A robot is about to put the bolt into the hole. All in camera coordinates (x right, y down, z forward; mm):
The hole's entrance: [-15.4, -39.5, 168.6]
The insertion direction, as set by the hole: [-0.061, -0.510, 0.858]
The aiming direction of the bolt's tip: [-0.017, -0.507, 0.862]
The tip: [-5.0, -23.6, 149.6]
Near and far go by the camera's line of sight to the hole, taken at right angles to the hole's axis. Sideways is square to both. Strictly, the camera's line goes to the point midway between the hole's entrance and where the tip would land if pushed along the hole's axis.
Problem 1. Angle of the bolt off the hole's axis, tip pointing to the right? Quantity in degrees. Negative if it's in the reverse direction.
3
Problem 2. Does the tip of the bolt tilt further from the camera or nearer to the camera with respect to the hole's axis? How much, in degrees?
0°
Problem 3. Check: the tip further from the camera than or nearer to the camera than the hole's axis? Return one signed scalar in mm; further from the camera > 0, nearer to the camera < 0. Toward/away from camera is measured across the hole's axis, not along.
3.8
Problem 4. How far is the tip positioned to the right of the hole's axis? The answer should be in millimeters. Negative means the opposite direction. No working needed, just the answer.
8.9
